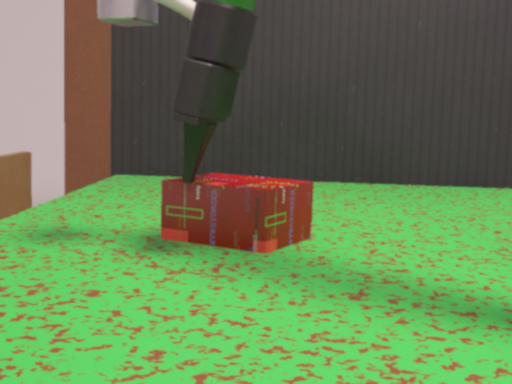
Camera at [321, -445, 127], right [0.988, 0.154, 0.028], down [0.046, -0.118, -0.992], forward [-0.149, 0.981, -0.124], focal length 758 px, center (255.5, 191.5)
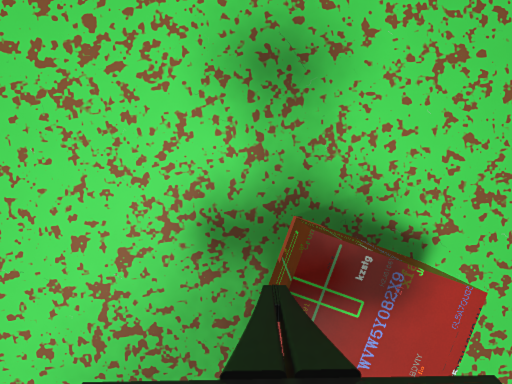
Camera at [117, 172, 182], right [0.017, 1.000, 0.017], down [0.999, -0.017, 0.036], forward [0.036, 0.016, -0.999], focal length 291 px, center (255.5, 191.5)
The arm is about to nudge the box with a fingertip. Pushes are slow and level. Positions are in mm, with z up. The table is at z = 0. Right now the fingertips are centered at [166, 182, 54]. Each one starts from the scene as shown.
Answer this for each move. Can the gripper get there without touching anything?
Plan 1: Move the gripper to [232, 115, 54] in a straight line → Yes
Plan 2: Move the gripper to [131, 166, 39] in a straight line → Yes
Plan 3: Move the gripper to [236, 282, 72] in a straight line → Yes
